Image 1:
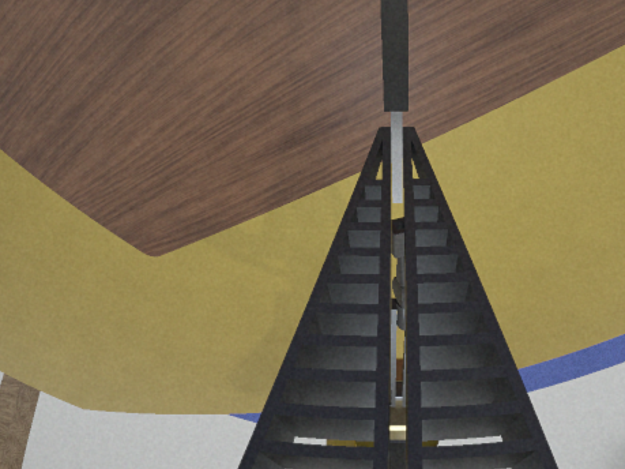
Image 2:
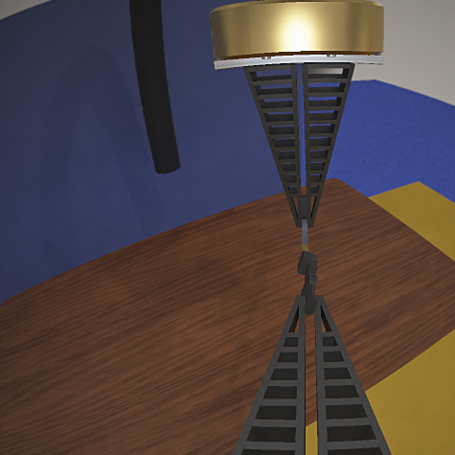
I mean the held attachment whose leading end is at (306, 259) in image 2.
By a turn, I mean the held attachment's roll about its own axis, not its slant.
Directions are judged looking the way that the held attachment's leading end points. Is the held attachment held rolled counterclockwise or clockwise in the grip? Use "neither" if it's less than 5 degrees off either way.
Clockwise

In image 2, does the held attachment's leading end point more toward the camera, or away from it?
Away

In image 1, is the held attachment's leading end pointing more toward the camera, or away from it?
Toward

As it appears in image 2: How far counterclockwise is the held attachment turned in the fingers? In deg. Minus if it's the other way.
-21
